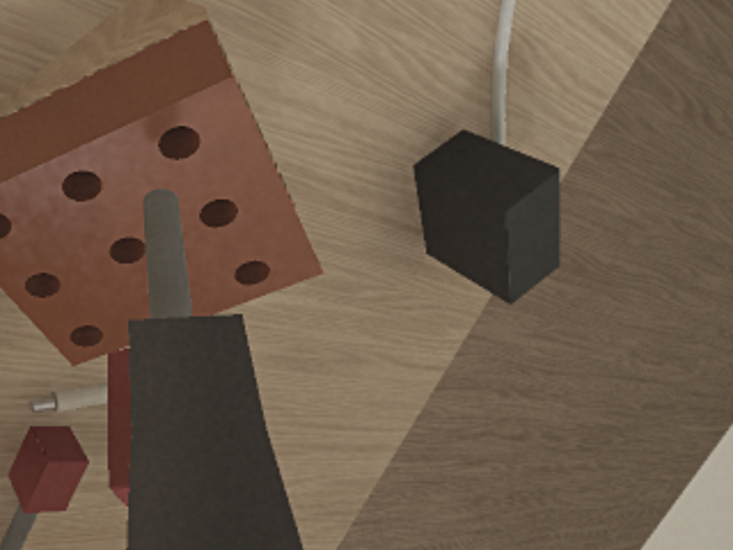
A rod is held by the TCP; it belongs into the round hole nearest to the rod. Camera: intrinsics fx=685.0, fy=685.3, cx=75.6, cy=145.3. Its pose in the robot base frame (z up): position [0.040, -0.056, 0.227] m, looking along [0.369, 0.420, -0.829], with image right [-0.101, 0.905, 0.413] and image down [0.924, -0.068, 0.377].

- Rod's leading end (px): x=160, y=202
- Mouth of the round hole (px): x=179, y=143
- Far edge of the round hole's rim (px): x=183, y=159
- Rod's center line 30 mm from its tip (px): x=168, y=289
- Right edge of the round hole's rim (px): x=200, y=138
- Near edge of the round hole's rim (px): x=175, y=127
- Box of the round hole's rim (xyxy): [158, 126, 200, 159]
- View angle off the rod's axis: 42.1°
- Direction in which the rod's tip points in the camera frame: [0.04, -0.60, 0.80]
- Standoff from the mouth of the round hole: 18.6 mm
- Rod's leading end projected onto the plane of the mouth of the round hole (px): x=150, y=159
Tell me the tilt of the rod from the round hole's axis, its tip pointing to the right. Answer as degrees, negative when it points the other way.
+5.0
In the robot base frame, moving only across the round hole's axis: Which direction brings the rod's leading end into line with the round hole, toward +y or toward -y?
+y
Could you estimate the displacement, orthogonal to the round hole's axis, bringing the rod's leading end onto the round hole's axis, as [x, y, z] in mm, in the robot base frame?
[-6.0, 6.1, 3.9]
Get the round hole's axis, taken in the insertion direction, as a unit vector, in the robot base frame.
[-0.25, 0.33, -0.91]
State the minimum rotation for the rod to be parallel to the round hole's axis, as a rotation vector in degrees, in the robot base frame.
[-5, -1, 1]
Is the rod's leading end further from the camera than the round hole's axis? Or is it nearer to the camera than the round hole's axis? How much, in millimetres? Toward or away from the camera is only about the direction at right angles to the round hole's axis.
Further, 3.0 mm
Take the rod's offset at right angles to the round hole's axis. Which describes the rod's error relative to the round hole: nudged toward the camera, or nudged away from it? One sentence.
It's nudged away from the camera.
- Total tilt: 5.1°
